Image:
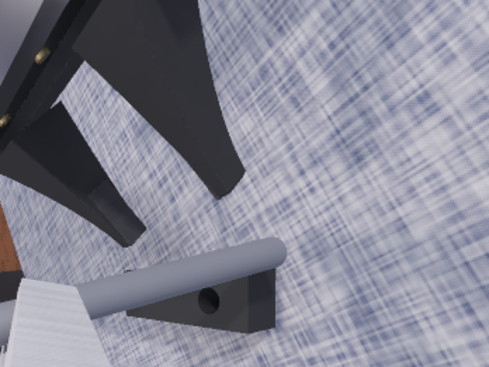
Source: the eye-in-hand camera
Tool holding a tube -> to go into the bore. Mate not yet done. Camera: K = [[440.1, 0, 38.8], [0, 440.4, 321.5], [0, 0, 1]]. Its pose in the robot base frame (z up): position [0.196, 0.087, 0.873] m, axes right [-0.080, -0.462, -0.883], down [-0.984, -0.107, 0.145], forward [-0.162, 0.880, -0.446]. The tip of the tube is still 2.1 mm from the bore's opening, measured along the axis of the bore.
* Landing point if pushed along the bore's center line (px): (276, 251)
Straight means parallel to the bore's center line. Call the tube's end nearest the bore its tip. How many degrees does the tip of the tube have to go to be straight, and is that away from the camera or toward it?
3°, away from the camera
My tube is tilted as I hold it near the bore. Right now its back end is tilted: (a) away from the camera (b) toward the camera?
a
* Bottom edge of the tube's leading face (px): (275, 267)
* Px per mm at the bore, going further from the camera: 1.8
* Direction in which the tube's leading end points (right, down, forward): [0.89, -0.24, 0.39]
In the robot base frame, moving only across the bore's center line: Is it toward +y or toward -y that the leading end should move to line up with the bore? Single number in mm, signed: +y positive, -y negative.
32.0
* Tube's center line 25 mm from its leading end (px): (223, 265)
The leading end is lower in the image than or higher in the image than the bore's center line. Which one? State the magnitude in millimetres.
Higher, 15.7 mm
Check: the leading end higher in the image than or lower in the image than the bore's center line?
Higher
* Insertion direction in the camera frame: [0.88, -0.14, 0.45]
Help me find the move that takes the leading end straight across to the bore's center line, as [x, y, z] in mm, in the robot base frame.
[-20.6, 32.0, 0.0]
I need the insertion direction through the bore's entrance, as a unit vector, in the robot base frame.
[0.00, 0.00, -1.00]
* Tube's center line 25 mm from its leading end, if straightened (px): (225, 257)
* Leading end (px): (272, 252)
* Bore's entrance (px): (208, 300)
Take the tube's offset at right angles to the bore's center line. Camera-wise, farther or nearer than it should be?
Nearer
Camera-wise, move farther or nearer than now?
Farther
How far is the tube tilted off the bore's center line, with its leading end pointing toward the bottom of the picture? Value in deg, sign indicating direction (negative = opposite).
-6
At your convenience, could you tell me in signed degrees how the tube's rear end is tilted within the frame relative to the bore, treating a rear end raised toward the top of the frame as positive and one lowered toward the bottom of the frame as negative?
-6°
